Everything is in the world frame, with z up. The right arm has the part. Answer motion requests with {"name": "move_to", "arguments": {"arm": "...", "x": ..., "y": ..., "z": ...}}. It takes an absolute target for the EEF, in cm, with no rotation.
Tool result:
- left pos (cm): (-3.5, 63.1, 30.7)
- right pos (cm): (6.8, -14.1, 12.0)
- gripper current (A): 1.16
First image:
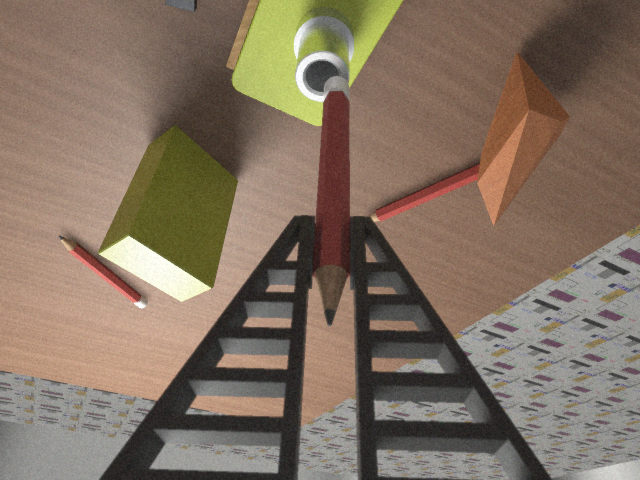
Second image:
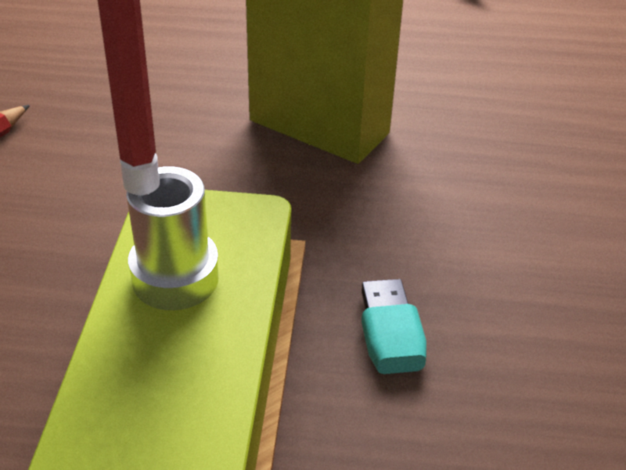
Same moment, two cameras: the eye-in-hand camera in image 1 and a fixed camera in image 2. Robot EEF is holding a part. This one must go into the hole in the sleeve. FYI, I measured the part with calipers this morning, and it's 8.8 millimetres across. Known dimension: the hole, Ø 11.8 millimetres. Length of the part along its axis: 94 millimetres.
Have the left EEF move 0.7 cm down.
{"name": "move_to", "arguments": {"arm": "left", "x": -3.5, "y": 63.1, "z": 30.0}}

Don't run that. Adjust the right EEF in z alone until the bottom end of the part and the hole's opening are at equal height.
{"name": "move_to", "arguments": {"arm": "right", "x": 6.8, "y": -14.1, "z": 12.0}}
